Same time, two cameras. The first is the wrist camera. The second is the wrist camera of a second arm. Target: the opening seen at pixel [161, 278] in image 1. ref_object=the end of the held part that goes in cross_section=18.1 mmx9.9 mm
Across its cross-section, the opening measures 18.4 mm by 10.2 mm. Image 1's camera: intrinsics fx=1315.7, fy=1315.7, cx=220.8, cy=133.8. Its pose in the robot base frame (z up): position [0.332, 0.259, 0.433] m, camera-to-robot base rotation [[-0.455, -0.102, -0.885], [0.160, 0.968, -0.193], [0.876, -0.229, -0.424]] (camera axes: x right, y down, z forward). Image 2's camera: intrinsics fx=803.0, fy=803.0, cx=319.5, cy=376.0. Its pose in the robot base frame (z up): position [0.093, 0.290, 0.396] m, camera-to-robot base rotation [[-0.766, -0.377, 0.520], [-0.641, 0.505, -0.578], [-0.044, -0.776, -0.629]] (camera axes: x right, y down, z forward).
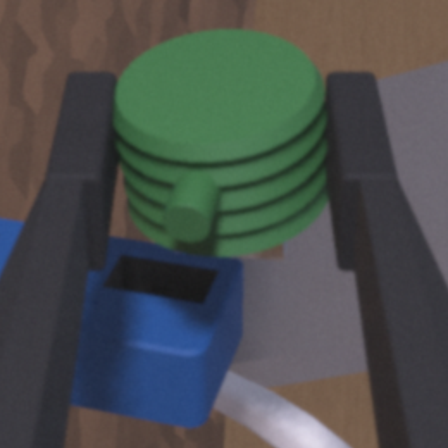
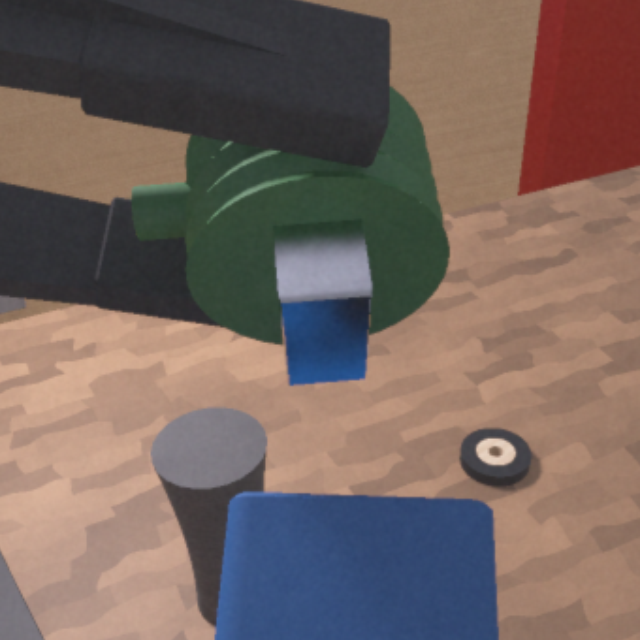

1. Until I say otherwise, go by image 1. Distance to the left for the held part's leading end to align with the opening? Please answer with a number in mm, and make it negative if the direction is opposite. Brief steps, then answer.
Tip at [234, 237], opening at [161, 278]
Gap along the axis ≈ 16.8 mm
Pushed straight in, it lands at [234, 320]
Its miss has a component of 72.8 px to the right
Scale that way ≈ 5.84 px/mm
Offset = 72.8 / 5.84 = 12.5 mm
Final answer: 12.5
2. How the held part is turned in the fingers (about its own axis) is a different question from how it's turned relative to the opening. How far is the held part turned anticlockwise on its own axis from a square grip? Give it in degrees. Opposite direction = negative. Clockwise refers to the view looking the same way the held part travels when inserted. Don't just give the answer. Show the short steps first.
Across its tip, its midline runs from [183, 233] to [287, 241]
Square in the fingers, that would run from [181, 241] to [288, 233]
So it's rolled about 13° clockwise
Final answer: -13
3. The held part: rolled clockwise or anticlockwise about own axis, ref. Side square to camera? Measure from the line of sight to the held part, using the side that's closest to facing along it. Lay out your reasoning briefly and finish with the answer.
Across its tip, its midline runs from [183, 233] to [287, 241]
Square to the camera, that would run from [181, 244] to [288, 230]
So it's rolled about 17° clockwise
Final answer: Clockwise
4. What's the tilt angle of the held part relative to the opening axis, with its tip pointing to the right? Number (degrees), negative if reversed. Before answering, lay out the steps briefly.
Tip at [234, 237]
30 mm back along its center line: [215, 85]
If it were straight, that would be at [236, 71]
The difference has a component of 21.3 px to the left
At about 6.73 px/mm, that's 21.3 / 6.73 = 3.2 mm
Its tail end leans asin(3.2 / 30) = 6° that way, so its tip points to the right
Final answer: 6
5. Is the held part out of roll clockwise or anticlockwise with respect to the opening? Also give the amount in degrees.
3° anticlockwise
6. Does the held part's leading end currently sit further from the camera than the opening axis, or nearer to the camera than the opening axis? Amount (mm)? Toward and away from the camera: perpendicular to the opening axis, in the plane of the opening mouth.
12.1 mm nearer
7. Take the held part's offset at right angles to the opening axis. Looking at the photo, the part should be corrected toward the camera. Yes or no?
No
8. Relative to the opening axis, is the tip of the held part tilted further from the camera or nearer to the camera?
Further
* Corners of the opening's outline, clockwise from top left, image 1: [121, 254], [219, 270], [203, 304], [101, 286]
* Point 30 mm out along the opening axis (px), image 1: [156, 129]
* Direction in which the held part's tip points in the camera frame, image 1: [0.10, 0.79, 0.60]
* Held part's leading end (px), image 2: [326, 344]
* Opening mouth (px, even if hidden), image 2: [391, 528]
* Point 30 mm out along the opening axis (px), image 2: [395, 315]
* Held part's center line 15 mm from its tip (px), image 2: [315, 243]
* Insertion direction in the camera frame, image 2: [-0.05, 0.89, -0.45]
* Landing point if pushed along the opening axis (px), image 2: [318, 484]
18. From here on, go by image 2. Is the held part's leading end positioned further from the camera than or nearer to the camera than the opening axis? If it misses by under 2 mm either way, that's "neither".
Nearer
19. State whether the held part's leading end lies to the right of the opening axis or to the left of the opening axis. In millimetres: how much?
8.4 mm left
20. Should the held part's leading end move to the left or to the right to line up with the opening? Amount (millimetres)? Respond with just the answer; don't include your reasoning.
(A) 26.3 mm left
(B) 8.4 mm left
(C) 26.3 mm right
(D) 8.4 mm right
D
